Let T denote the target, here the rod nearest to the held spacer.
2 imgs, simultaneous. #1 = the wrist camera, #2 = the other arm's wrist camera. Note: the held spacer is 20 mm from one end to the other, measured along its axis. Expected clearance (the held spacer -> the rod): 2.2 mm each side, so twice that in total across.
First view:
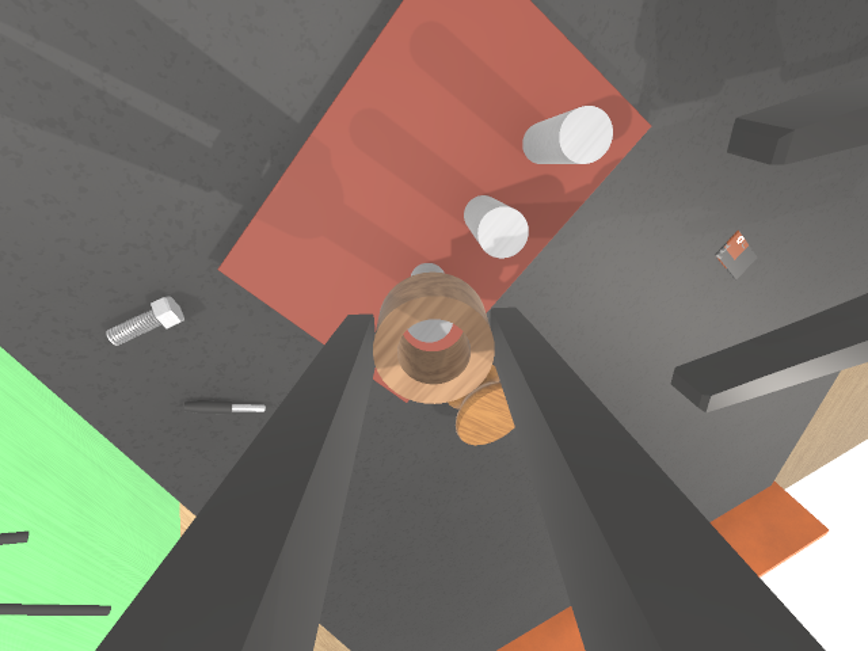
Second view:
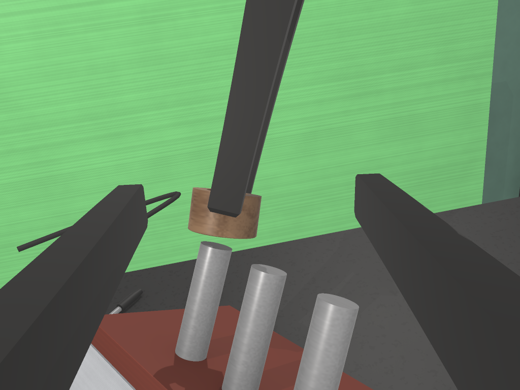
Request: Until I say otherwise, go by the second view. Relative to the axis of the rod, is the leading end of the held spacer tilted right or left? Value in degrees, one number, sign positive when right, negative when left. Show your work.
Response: Leading end at (222, 232)
10 mm back along its center line: (224, 211)
If it were straight, that would be at (227, 212)
The difference has a component of 2.2 px left
At about 2.07 px/mm, that's 2.2 / 2.07 = 1.1 mm
Its tail end leans asin(1.1 / 10) = 6° that way, so its leading end points right
Answer: 6
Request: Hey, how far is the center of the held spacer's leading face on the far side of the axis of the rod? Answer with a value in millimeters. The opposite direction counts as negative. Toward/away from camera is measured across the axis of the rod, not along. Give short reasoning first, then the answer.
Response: The second view: leading end at (222, 232), rod at (216, 245)
The first view: leading end at (432, 322), rod at (429, 319)
Let g be the gap along the axis, d the offset away from the second view's camera, and s the offset to the right in the second view
s ≈ 1.2 mm
In the second view it looks 7.0 mm out along the axis: 0.98 g + 0.18 d = 7.0
In the first view it looks 1.1 mm across the axis (right is positive): -0.99 d - 0.13 s = 1.1
Solving: g = 7.4 mm, d = -1.3 mm
Answer: -1.3
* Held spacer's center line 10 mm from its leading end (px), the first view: (433, 337)
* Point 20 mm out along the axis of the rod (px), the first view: (429, 341)
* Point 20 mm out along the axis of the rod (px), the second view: (226, 206)
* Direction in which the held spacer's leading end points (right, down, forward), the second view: [-0.13, 0.99, 0.05]
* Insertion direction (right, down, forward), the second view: [-0.23, 0.97, 0.05]
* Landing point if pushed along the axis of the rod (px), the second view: (218, 246)
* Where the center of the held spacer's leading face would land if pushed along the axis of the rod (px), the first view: (432, 315)
